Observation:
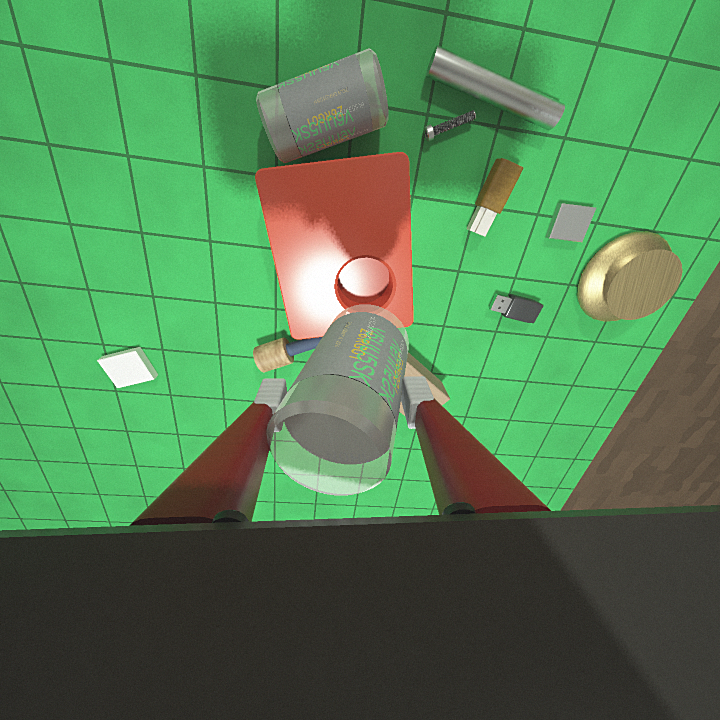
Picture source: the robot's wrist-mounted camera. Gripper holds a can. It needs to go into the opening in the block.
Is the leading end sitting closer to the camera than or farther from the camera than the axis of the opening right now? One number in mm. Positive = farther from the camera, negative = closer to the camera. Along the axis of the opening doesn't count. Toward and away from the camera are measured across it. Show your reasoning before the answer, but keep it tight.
Leading end at [368, 340], opening at [365, 287]
Gap along the axis ≈ 83.3 mm
Pushed straight in, it lands at [359, 282]
Its miss has a component of 5.3 px closer to the camera
Scale that way ≈ 1.56 px/mm
Offset = 5.3 / 1.56 = 3.4 mm
Final answer: -3.4

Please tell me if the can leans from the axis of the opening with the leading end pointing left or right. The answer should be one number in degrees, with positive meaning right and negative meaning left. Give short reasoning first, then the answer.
Leading end at [368, 340]
50 mm back along its center line: [337, 423]
If it were straight, that would be at [381, 419]
The difference has a component of 44.6 px left
At about 3.63 px/mm, that's 44.6 / 3.63 = 12.3 mm
Its rear end leans asin(12.3 / 50) = 14° that way, so its leading end points right
Final answer: 14

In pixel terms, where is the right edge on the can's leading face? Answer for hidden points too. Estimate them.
[403, 337]

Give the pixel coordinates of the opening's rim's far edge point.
[370, 313]

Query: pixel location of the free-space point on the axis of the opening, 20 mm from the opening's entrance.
[367, 297]

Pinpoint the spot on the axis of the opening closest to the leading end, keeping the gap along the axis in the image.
[377, 346]

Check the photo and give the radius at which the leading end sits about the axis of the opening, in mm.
4.7 mm
